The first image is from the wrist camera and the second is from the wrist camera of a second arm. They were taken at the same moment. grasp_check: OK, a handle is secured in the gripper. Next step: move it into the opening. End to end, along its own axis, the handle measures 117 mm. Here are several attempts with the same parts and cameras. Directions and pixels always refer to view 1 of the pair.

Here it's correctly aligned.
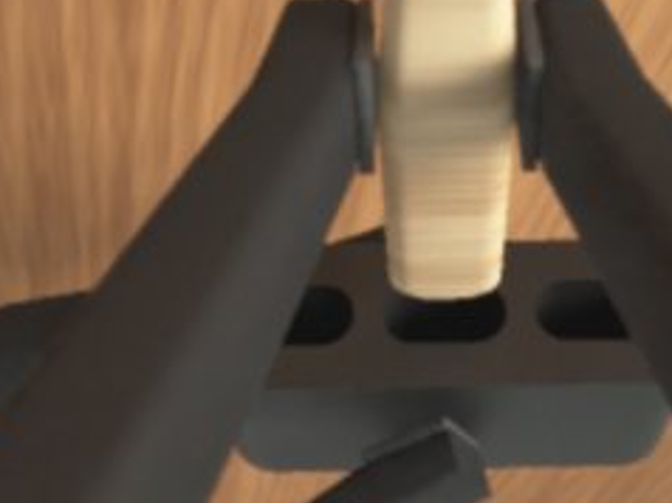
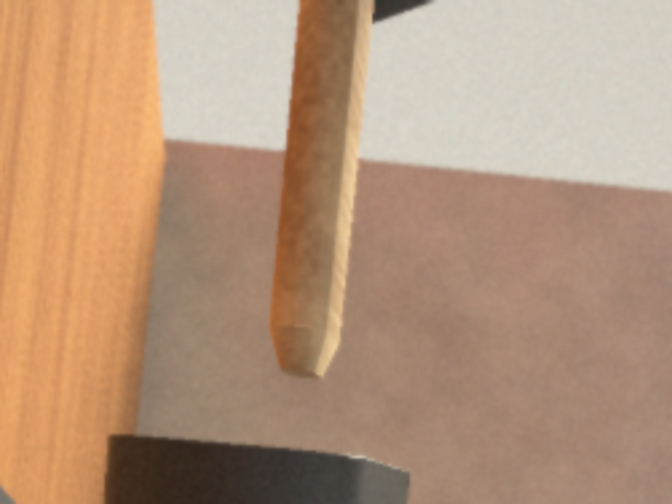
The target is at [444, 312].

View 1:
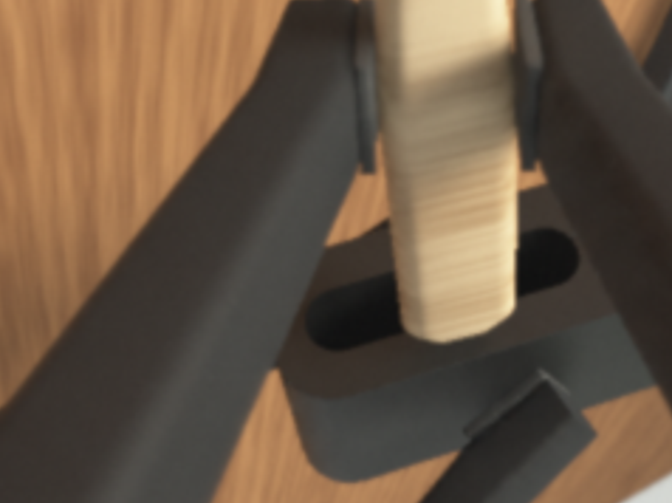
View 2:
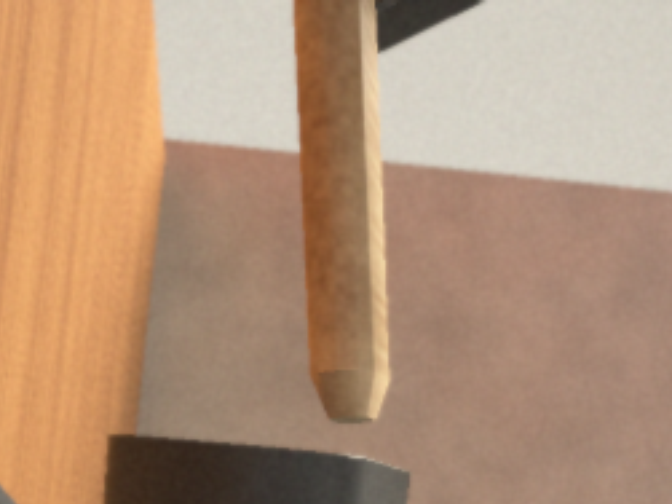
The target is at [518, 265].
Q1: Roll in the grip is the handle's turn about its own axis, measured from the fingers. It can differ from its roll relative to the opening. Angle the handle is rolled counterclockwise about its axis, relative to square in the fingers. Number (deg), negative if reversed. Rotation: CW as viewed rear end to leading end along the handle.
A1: +14
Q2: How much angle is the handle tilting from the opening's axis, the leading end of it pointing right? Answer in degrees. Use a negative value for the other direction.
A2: +3
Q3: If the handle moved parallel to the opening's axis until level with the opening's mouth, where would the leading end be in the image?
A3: [458, 336]
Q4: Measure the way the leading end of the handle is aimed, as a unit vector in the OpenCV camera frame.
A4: [0.05, 0.68, 0.73]

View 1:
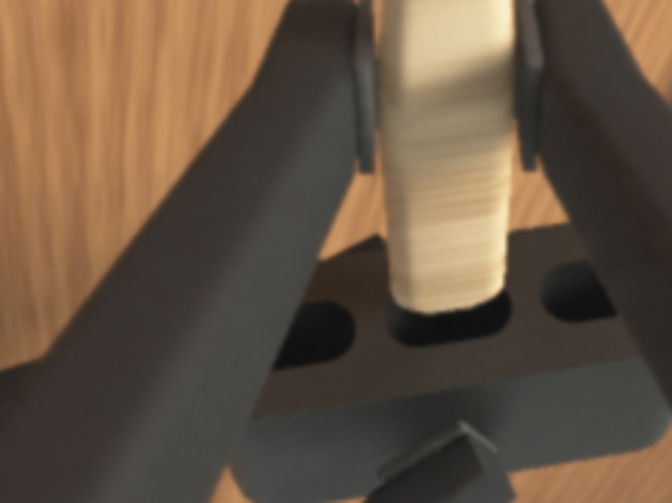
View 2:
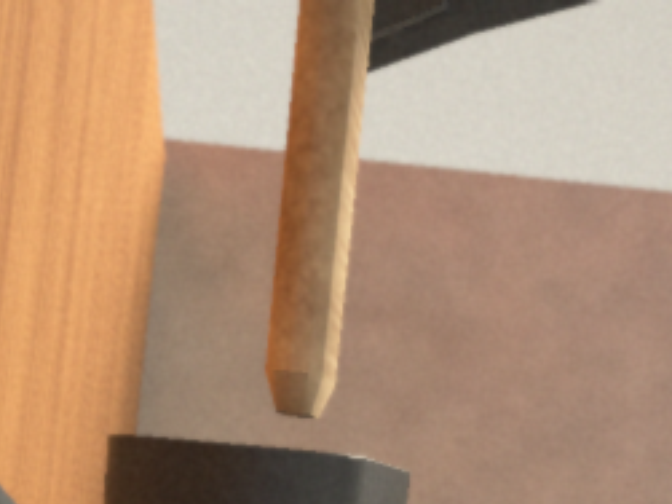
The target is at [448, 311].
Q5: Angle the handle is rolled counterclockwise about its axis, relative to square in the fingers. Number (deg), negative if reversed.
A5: +8
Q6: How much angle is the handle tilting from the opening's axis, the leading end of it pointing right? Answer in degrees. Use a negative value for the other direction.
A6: 0
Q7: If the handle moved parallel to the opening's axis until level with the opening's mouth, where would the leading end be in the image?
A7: [447, 312]
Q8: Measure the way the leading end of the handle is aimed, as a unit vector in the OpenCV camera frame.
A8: [0.02, 0.61, 0.79]
